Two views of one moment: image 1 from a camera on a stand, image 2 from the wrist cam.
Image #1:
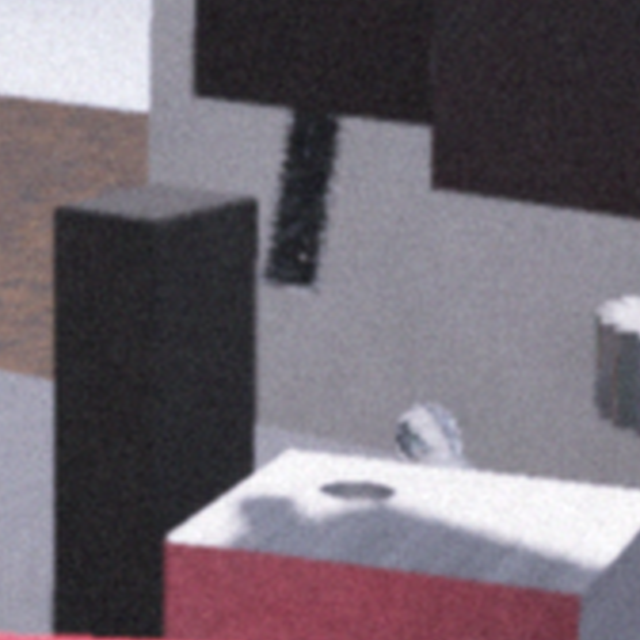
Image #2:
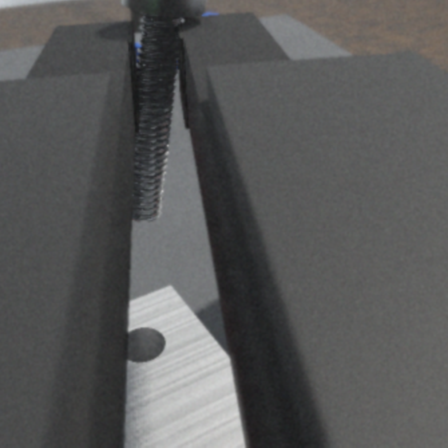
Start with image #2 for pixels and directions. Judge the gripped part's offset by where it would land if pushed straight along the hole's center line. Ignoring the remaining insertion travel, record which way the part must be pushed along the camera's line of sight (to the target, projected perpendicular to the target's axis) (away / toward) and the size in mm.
Toward, 12 mm
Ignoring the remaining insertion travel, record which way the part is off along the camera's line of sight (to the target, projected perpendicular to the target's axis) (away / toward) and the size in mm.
Away, 12 mm
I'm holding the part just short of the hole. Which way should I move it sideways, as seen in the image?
Left.
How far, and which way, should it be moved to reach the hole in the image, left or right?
3 mm left
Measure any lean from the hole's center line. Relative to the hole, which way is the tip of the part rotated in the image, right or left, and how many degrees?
Left, 11 degrees
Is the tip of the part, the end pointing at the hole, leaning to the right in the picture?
No
